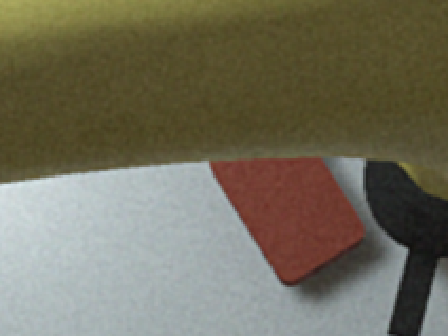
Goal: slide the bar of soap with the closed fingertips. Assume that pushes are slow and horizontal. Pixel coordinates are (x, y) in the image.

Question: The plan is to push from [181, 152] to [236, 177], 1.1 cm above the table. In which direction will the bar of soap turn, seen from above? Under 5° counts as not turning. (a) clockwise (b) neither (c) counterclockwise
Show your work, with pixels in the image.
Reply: In the image, it goes mostly right.
The center of mass is at [287, 200].
The push's line passes through the center of mass.
Pushing right, through the center of mass, slides it with almost no turn.
Answer: b
